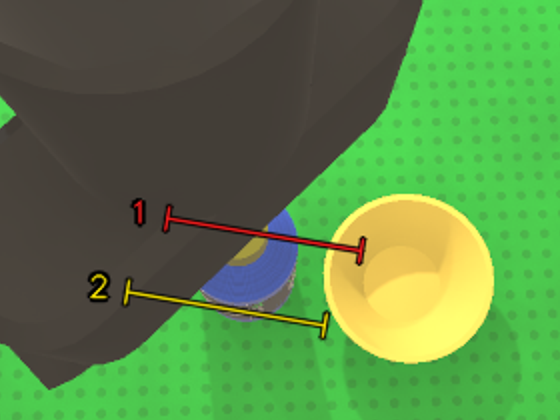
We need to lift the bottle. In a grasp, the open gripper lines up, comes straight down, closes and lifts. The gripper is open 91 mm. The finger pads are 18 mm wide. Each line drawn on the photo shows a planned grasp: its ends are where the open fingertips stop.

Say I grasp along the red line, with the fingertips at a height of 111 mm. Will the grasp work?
Yes
